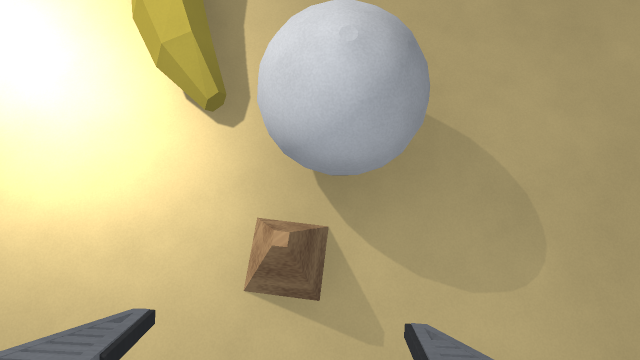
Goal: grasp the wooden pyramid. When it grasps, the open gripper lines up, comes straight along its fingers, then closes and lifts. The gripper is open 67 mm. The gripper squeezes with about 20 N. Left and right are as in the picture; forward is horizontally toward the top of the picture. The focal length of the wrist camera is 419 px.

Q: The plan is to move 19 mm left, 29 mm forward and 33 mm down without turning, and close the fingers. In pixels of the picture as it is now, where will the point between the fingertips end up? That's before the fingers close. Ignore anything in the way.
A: (237, 243)

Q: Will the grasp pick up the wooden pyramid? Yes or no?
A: Yes

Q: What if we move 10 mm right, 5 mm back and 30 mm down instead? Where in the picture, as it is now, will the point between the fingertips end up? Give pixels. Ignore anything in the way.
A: (317, 341)

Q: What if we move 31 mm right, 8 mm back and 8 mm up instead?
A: (401, 357)
